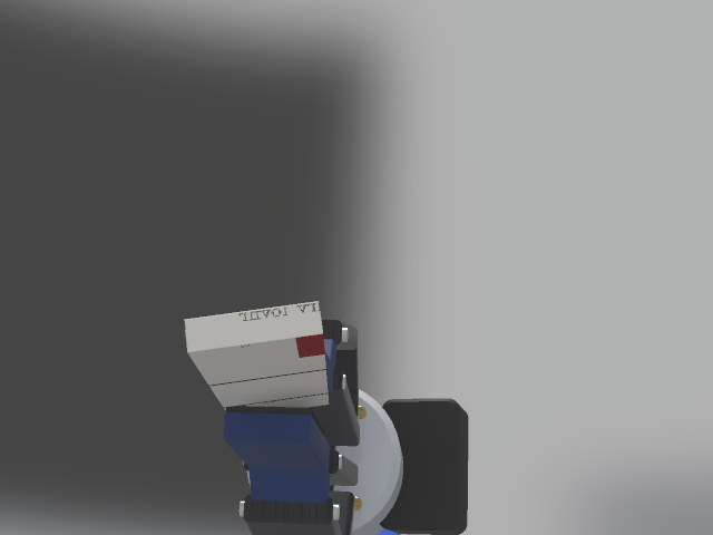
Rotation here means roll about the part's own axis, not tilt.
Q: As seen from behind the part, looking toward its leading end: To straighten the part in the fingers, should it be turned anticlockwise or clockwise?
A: Anticlockwise
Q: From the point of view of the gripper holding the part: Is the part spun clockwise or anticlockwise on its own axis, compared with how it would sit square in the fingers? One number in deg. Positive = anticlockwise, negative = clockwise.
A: -11
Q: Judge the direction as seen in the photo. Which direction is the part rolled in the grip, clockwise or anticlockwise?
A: Anticlockwise
